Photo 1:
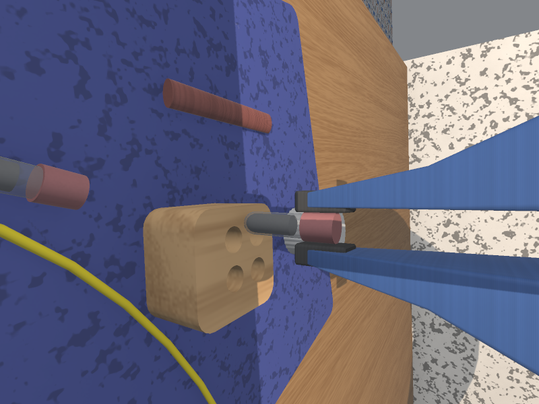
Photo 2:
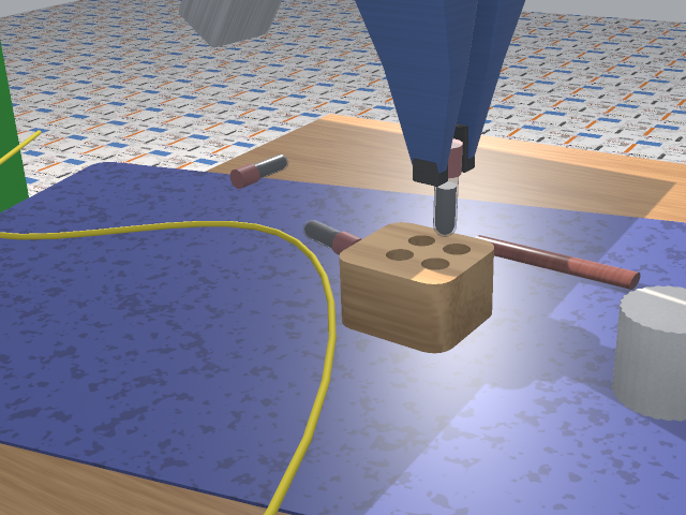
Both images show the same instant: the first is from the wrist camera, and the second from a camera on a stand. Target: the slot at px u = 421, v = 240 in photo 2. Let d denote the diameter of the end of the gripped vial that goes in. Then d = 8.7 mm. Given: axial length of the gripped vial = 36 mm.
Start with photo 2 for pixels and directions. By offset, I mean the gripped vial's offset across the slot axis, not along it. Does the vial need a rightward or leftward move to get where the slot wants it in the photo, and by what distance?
Leftward, 8 mm
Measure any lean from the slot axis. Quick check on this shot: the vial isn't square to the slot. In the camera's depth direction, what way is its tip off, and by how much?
Away from the camera, 3°
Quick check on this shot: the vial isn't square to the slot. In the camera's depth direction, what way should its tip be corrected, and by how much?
Toward the camera, 3°
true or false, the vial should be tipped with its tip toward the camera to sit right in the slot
true
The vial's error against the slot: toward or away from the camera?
Away
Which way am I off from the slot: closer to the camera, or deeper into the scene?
Deeper into the scene.
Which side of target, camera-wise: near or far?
Far.
